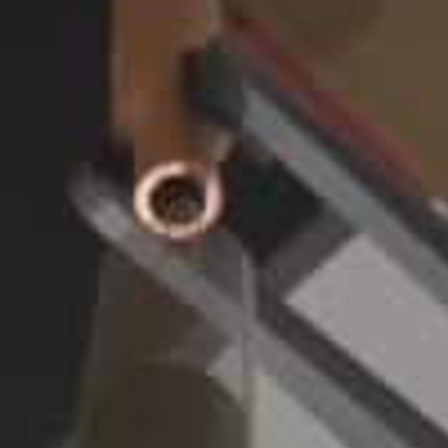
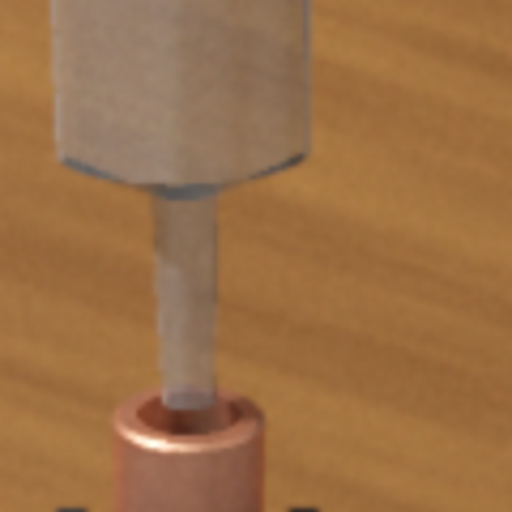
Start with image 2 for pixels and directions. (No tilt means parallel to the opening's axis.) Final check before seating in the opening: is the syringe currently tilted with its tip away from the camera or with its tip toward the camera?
It is tilted with its tip 4° toward the camera.
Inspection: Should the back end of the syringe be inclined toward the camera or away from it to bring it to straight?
The back end should be inclined 4° toward the camera.
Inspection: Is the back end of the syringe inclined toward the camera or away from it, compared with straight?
The back end is inclined 4° away from the camera.
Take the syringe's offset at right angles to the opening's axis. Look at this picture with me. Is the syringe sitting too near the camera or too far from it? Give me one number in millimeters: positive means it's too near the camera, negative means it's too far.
+1.0 mm
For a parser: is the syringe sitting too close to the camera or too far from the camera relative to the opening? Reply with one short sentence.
It is too close to the camera.
